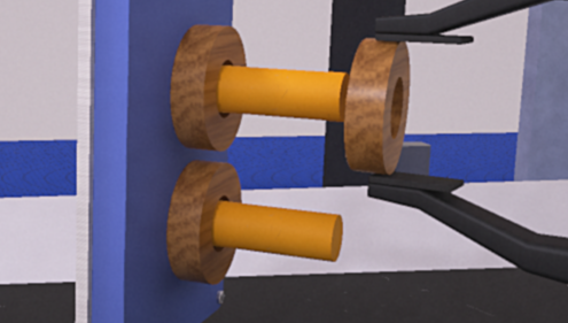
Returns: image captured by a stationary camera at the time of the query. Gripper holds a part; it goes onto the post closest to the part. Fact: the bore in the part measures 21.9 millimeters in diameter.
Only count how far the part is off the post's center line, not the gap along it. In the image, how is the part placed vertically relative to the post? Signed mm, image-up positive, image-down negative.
-2.1 mm
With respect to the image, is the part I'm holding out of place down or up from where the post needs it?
down
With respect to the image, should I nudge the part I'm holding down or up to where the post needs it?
up
